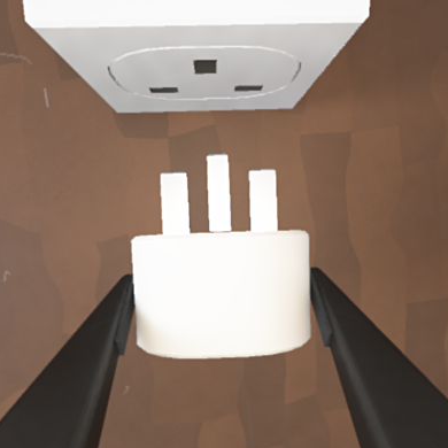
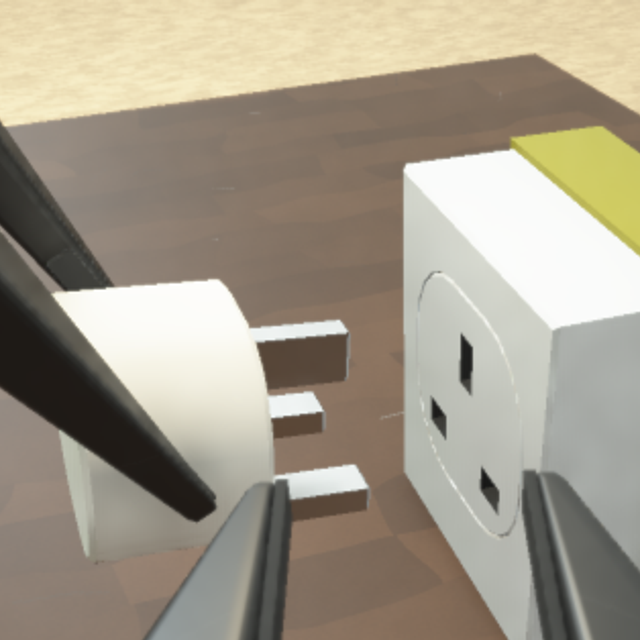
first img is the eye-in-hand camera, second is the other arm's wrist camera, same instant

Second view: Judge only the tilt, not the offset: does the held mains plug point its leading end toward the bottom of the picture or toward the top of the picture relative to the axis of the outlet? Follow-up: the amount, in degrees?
4 degrees down
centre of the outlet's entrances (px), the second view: x=464, y=404
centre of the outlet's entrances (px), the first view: x=205, y=77
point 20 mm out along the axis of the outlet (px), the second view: x=346, y=429
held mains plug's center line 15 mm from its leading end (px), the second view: x=245, y=406
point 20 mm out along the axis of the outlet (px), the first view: x=209, y=164
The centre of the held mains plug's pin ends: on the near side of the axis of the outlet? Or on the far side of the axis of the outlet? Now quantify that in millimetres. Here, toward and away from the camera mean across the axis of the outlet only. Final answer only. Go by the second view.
6.0 mm to the near side
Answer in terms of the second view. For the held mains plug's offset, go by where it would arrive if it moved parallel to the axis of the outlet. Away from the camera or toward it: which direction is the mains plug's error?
Toward the camera.
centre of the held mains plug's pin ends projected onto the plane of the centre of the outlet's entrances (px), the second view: x=471, y=369
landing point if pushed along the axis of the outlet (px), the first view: x=214, y=66
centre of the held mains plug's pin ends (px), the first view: x=217, y=164
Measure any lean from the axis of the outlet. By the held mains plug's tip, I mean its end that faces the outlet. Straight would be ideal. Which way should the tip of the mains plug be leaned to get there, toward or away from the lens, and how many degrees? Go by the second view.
Toward the lens, 3°
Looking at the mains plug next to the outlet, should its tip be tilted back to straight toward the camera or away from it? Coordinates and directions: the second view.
Its tip should be tilted back toward the camera.
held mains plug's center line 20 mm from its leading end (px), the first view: x=221, y=252
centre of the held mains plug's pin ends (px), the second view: x=343, y=394
